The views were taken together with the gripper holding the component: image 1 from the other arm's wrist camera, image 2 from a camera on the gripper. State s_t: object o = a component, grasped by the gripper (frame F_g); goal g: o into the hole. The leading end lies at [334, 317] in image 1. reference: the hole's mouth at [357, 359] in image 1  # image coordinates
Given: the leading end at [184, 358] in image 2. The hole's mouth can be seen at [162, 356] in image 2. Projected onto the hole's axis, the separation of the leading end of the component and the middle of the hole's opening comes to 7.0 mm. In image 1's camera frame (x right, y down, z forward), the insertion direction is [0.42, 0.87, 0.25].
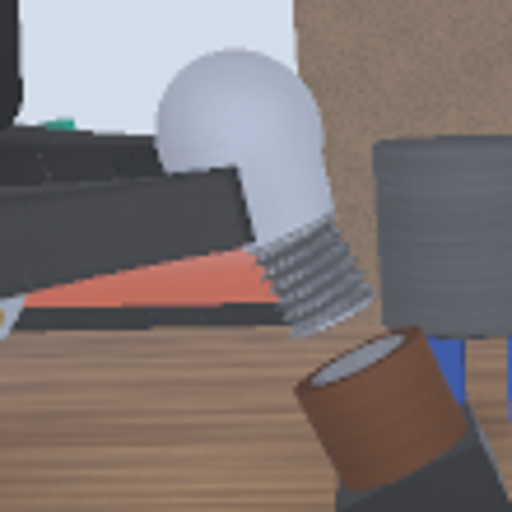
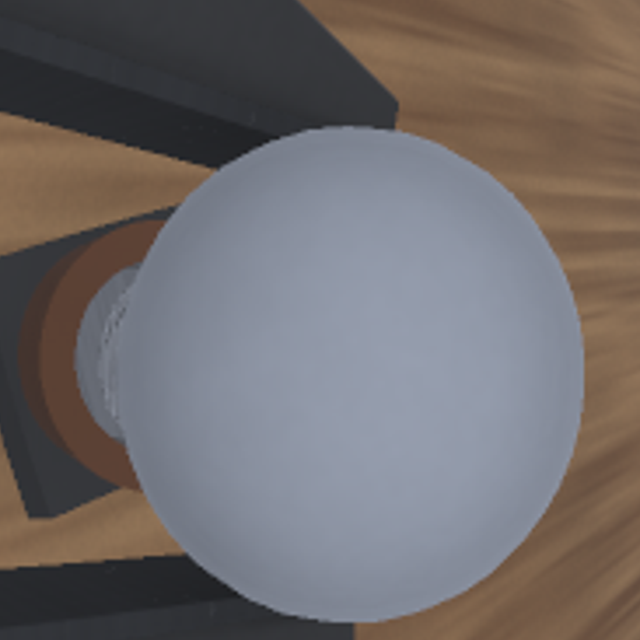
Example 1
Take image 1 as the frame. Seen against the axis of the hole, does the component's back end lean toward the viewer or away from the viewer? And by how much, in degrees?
0 deg

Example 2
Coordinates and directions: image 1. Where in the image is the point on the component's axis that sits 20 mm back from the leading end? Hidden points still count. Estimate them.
[269, 191]

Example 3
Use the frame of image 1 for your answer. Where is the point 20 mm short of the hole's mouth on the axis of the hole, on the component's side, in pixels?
[293, 235]

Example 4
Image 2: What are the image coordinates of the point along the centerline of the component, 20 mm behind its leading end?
[283, 368]

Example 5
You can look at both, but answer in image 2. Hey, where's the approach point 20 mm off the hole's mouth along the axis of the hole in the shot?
[244, 364]

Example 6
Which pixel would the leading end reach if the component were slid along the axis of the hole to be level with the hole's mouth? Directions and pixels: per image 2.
[161, 356]

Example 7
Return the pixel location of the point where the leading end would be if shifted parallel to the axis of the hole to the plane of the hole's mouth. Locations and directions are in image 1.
[356, 359]
